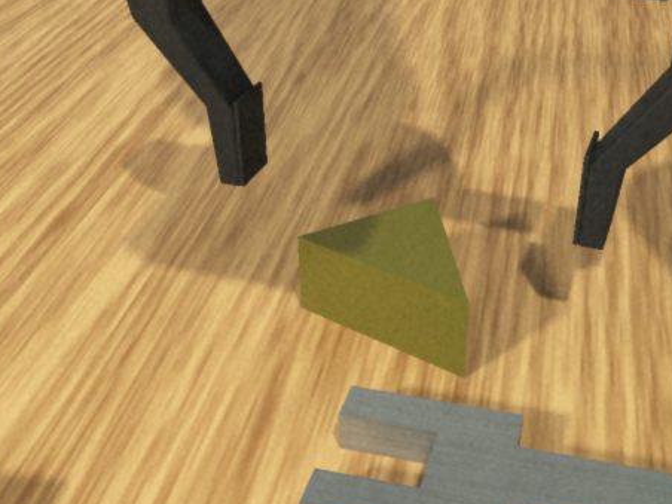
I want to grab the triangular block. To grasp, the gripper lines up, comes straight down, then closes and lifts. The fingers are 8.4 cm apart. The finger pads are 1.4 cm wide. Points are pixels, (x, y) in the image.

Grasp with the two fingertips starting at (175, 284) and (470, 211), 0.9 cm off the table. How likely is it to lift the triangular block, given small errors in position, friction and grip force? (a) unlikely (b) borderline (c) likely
b
